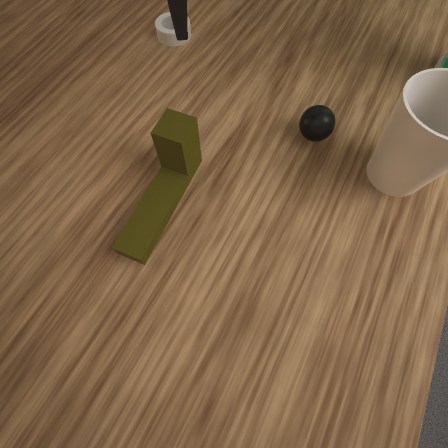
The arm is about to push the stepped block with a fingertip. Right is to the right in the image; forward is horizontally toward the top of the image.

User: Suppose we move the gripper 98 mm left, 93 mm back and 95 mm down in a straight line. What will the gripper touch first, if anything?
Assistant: Nothing
